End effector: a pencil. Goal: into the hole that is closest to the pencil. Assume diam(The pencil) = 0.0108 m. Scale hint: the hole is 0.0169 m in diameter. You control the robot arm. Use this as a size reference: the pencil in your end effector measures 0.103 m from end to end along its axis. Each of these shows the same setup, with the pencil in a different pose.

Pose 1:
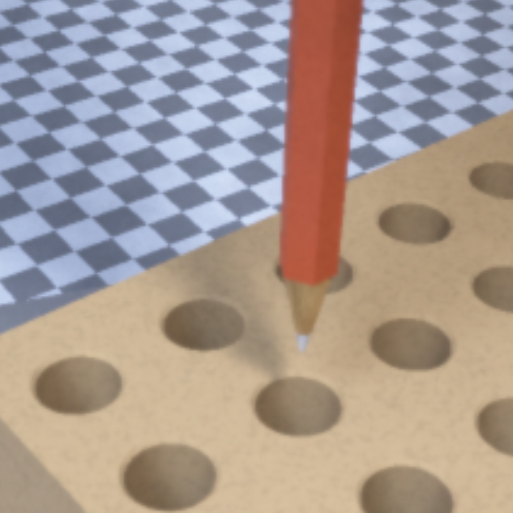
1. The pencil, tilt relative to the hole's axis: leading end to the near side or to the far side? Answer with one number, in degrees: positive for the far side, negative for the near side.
0

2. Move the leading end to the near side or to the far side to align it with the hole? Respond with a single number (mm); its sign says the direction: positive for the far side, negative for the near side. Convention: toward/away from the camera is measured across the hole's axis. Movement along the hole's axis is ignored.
0.0

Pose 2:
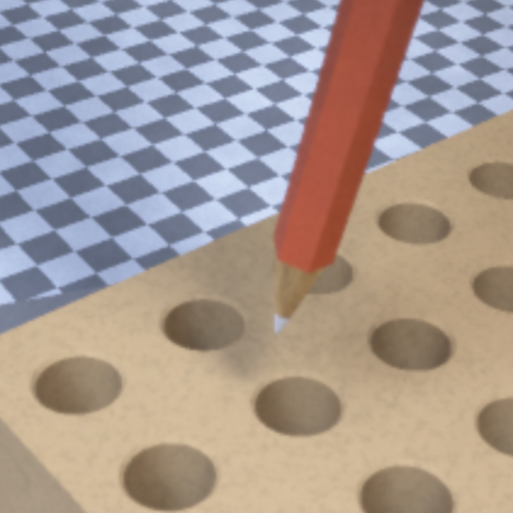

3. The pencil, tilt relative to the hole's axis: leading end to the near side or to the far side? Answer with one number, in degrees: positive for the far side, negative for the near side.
4

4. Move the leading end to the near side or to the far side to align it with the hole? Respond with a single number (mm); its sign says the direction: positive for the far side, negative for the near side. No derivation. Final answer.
5.3

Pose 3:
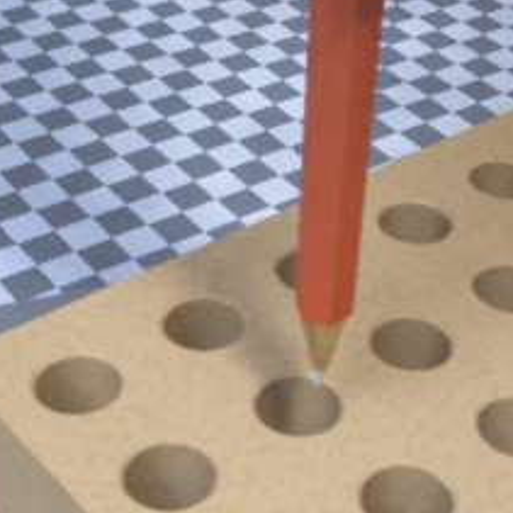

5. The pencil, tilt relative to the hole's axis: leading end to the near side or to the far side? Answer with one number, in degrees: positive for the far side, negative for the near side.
2

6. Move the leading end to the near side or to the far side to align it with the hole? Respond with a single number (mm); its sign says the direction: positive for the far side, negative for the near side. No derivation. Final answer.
2.5

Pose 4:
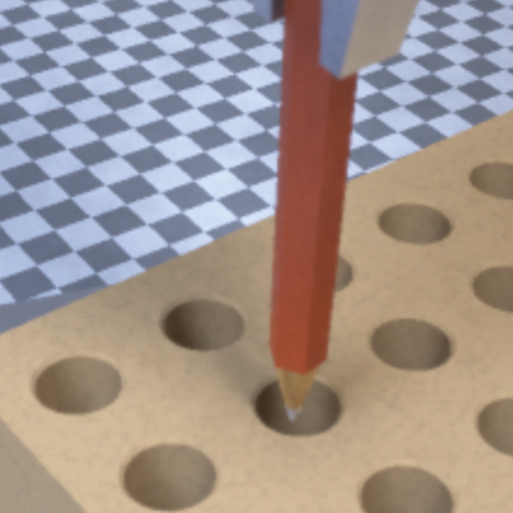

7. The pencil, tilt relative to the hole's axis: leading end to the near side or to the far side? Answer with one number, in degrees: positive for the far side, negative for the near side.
6

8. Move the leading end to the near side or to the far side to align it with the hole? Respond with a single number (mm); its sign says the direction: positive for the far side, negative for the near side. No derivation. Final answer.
4.9

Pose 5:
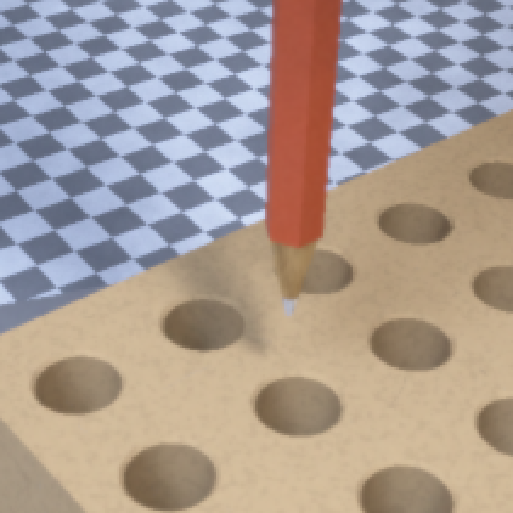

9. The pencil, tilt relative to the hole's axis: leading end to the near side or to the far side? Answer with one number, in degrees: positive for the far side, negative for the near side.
0

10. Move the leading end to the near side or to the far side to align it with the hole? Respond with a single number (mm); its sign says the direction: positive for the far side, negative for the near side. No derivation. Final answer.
-5.5

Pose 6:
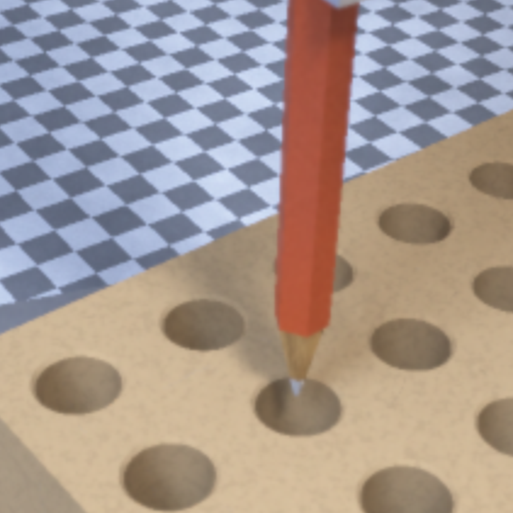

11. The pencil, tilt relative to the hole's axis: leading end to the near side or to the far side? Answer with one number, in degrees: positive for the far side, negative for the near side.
0

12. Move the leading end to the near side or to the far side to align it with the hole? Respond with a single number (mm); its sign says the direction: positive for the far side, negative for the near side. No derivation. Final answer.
-2.5

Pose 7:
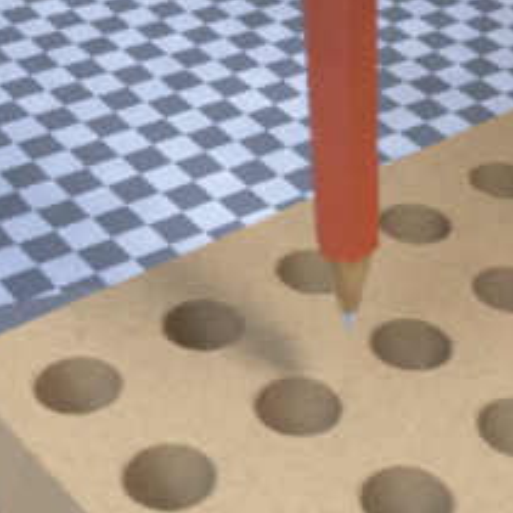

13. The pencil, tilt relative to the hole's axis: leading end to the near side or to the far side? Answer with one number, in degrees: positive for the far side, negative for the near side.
4

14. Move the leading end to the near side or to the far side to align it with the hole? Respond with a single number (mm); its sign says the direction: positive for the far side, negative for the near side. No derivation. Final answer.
4.6

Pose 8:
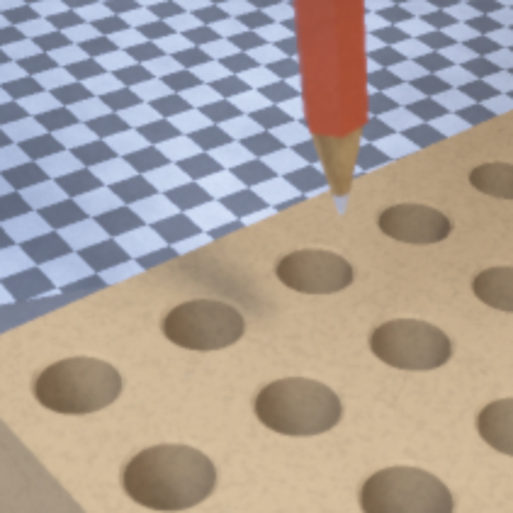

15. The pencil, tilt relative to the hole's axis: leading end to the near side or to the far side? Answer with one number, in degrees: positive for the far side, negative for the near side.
7

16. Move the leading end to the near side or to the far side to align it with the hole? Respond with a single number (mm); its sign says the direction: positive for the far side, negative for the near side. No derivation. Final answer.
-4.3
